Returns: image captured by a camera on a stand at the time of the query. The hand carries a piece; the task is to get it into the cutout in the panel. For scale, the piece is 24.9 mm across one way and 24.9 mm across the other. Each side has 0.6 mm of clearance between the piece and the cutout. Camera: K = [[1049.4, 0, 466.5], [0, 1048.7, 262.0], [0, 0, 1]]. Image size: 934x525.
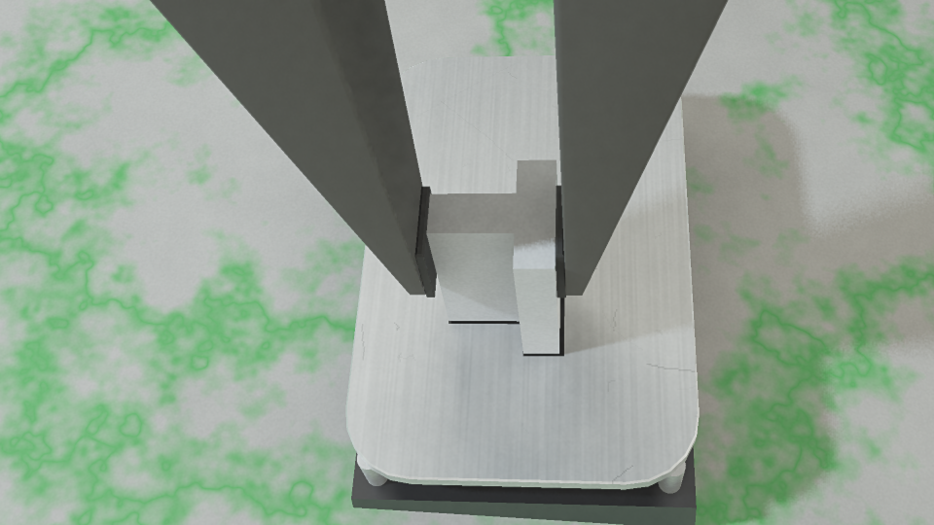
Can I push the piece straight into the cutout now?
Yes. It's lined up and straight, so slide it straight in.
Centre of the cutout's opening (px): [506, 303]
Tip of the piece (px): [504, 302]
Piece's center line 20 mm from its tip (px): [498, 259]
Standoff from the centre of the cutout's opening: 1.1 mm
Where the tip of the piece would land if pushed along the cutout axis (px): [505, 305]
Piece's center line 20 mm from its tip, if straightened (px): [498, 259]
